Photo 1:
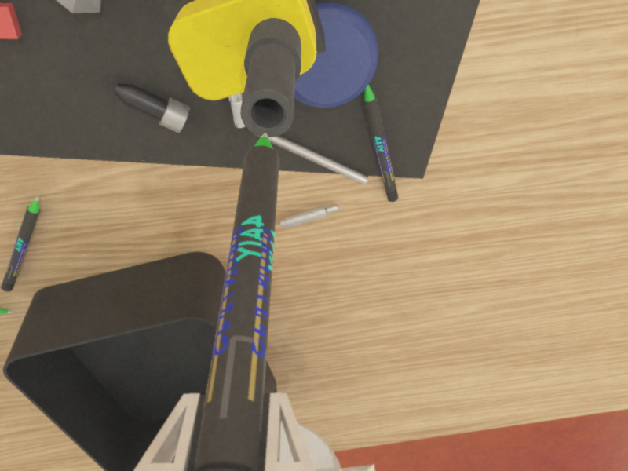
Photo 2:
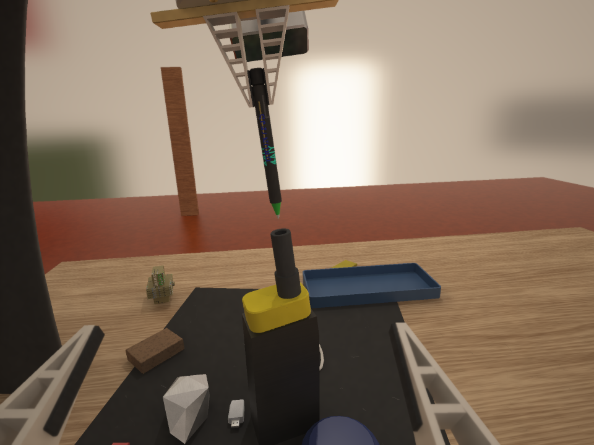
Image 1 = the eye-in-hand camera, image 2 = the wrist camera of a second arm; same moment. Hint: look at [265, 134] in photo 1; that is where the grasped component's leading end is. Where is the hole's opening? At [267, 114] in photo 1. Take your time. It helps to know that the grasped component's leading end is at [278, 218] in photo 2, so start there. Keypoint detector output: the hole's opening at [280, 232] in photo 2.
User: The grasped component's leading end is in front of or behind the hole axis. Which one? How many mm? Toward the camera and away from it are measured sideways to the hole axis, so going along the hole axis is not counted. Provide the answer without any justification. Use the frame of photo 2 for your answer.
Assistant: 0 mm
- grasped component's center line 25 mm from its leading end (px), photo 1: [259, 185]
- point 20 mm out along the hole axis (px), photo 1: [263, 150]
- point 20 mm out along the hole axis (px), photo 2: [276, 208]
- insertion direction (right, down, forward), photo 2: [0.12, 0.93, 0.34]
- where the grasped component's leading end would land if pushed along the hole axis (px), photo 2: [280, 232]
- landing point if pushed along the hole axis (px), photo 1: [267, 115]
